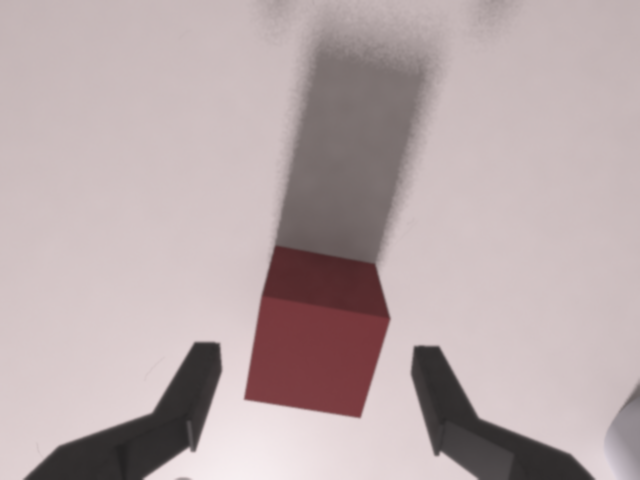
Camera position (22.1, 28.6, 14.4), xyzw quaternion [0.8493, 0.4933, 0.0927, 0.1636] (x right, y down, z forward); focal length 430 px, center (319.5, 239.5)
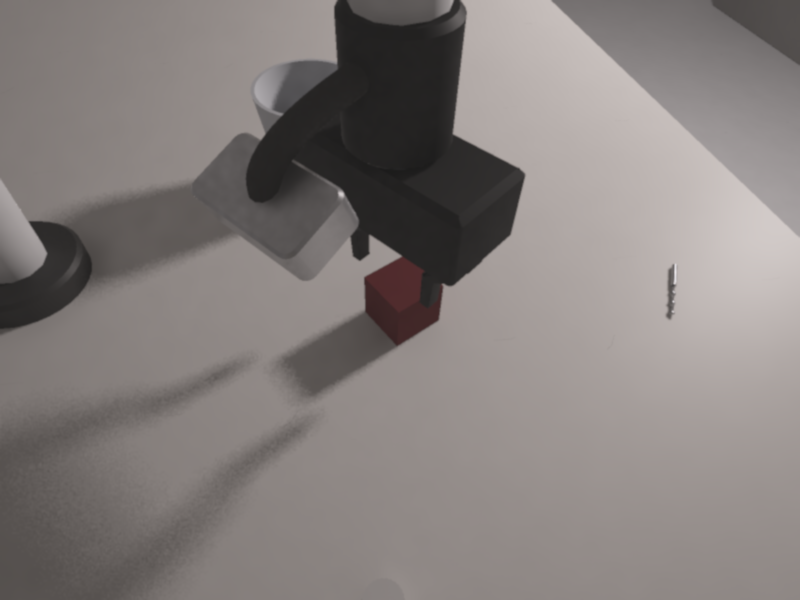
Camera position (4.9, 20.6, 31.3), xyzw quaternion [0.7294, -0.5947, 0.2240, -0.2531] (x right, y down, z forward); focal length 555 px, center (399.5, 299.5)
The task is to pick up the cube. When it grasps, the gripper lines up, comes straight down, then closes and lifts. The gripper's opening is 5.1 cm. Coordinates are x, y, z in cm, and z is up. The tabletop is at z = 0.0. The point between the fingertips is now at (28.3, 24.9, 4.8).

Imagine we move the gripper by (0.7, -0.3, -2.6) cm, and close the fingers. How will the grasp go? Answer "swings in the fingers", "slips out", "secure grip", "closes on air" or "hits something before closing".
secure grip
